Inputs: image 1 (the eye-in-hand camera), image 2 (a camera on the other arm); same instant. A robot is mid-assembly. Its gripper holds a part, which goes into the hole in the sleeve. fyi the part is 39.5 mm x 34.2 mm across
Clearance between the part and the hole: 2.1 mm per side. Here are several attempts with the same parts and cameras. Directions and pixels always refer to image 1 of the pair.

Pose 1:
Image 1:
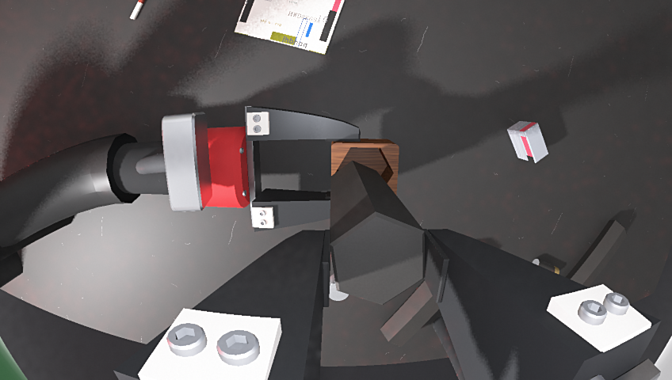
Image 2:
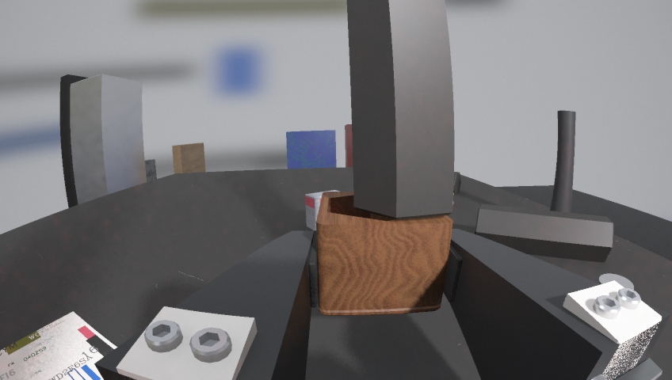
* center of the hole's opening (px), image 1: (364, 172)
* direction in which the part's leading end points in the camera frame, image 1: [-0.01, -0.24, 0.97]

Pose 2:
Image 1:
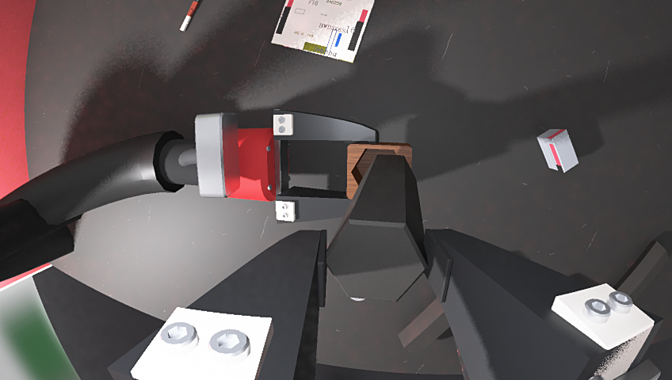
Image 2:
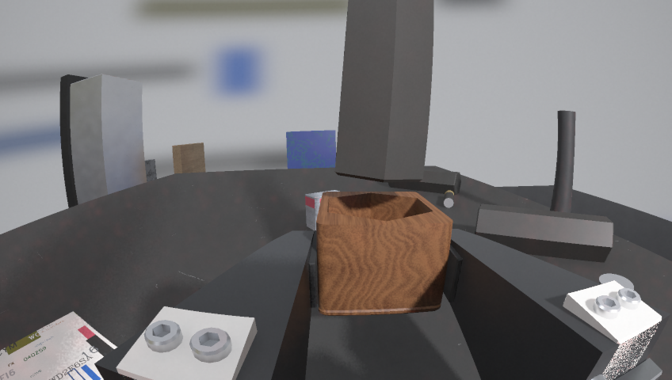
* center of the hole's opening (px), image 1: (378, 173)
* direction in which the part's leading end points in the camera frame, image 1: [0.22, -0.30, 0.93]
